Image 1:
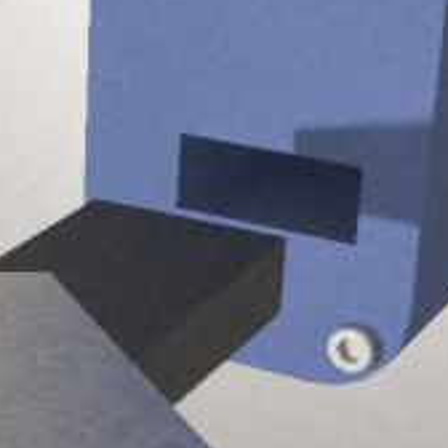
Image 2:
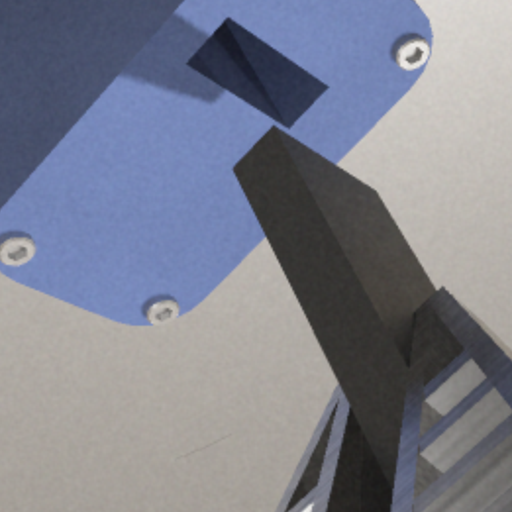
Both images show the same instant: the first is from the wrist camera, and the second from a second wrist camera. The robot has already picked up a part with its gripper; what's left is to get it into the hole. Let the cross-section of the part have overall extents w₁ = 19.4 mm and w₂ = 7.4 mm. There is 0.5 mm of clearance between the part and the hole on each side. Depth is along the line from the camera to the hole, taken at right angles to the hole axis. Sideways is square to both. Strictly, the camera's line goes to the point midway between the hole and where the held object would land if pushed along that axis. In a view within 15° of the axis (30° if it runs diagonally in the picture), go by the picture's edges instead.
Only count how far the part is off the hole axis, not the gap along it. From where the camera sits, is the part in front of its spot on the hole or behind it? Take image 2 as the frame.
in front

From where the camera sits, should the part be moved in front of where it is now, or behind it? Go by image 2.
behind

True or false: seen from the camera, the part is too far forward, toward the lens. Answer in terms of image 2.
True

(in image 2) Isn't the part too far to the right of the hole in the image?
No

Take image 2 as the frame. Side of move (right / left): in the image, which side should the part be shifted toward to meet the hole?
Right

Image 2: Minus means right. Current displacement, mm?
1.6 mm
